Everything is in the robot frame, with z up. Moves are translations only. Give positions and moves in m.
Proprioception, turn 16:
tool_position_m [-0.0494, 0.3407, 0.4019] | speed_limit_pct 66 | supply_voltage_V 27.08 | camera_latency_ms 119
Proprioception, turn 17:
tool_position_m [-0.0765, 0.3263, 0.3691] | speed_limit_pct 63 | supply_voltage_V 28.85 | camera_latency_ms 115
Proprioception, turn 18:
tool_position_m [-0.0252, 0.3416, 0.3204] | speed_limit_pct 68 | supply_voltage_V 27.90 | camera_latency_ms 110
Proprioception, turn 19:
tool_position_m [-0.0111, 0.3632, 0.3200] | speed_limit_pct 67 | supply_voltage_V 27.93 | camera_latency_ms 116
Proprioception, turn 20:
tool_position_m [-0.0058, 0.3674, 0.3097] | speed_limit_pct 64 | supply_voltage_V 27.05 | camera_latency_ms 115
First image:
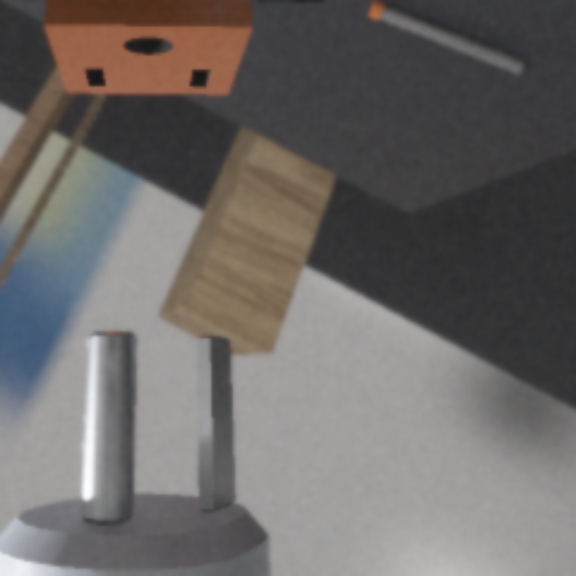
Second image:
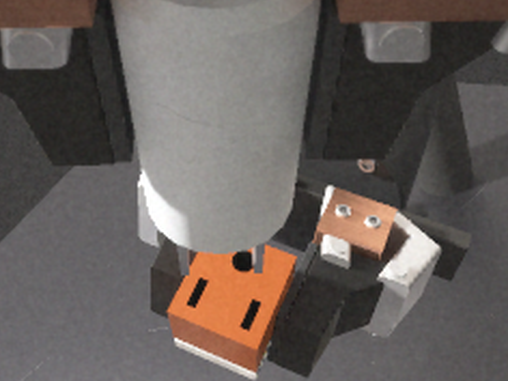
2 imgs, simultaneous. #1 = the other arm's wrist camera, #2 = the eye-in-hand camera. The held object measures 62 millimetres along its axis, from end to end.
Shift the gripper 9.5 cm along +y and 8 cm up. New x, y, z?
[-0.0058, 0.4624, 0.3897]
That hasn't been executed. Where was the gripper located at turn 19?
[-0.0111, 0.3632, 0.3200]
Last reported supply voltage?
27.05 V
